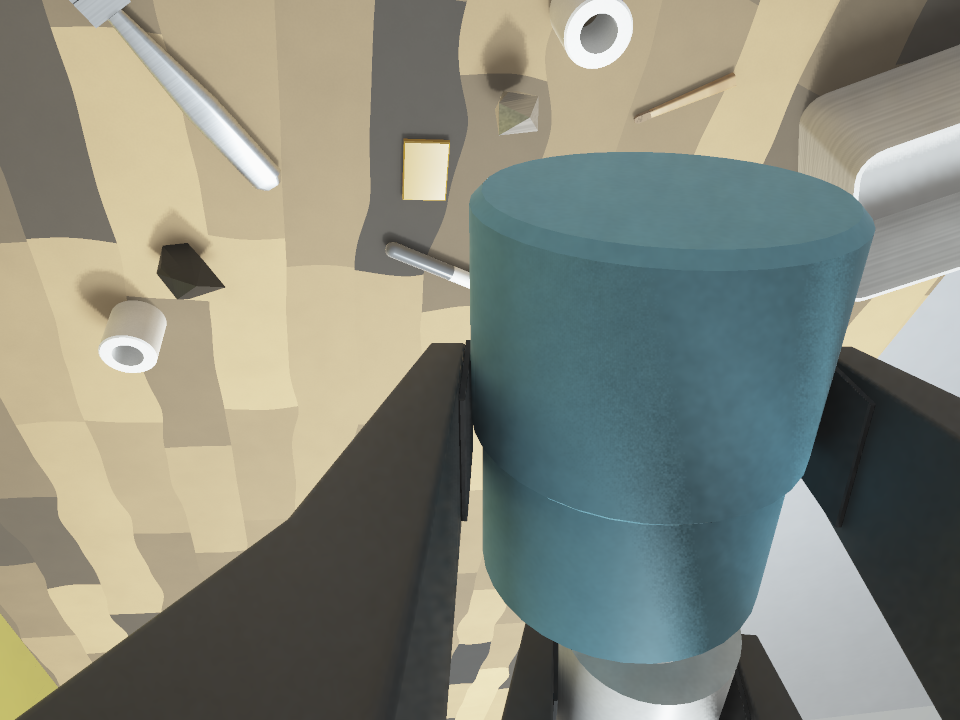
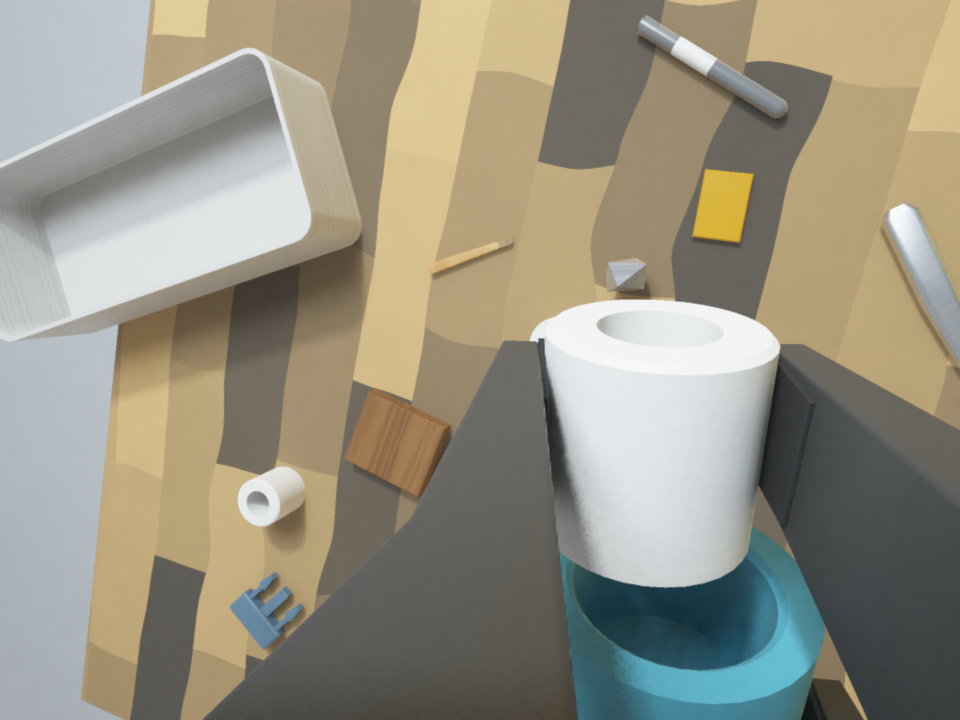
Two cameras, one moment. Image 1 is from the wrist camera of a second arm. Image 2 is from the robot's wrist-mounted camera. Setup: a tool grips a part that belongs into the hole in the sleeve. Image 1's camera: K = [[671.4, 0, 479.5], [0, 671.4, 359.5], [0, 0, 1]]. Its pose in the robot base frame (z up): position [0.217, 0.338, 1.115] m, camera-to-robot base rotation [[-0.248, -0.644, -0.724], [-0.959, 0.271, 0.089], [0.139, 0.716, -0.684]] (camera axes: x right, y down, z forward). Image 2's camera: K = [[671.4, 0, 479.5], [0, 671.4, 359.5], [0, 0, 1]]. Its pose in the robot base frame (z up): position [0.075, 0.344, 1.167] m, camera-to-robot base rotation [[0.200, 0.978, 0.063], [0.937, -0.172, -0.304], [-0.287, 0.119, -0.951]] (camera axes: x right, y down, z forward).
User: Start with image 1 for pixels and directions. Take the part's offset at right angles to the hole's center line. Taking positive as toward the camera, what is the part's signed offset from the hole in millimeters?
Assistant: +1 mm

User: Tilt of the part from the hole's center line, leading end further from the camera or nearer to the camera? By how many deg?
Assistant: 5° nearer

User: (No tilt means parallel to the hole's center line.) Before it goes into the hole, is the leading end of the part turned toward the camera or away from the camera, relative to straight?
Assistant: toward

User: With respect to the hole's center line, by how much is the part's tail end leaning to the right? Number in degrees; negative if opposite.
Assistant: -1
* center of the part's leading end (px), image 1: [649, 618]
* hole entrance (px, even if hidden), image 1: [616, 546]
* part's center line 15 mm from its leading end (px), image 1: [638, 672]
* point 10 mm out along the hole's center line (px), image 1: [610, 592]
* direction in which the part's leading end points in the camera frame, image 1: [-0.01, -0.83, -0.56]
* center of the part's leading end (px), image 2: [641, 520]
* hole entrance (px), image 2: [672, 581]
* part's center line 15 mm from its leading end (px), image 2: [650, 422]
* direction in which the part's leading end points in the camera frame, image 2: [0.01, 0.94, 0.34]
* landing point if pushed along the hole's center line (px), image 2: [633, 590]
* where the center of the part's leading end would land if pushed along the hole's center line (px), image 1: [659, 559]

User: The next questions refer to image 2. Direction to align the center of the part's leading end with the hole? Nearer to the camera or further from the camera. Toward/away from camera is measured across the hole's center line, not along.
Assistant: further

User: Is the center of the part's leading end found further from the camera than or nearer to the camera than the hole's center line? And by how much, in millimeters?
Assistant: 4 mm nearer
